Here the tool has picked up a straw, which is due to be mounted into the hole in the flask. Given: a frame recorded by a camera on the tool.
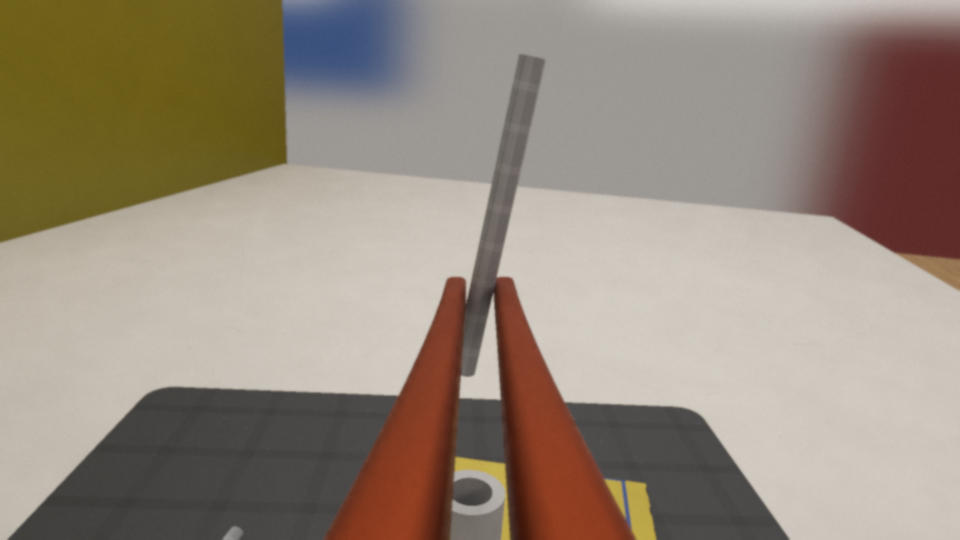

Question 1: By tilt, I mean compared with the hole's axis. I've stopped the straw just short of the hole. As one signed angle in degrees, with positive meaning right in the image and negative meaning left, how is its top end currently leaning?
7.8°
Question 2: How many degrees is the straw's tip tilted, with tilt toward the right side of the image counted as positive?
-7.8°
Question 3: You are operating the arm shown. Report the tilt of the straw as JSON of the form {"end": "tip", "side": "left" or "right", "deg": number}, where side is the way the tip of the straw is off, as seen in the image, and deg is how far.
{"end": "tip", "side": "left", "deg": 7.8}
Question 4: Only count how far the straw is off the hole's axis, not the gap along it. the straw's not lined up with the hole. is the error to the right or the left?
to the left
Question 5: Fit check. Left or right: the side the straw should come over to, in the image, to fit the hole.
Right
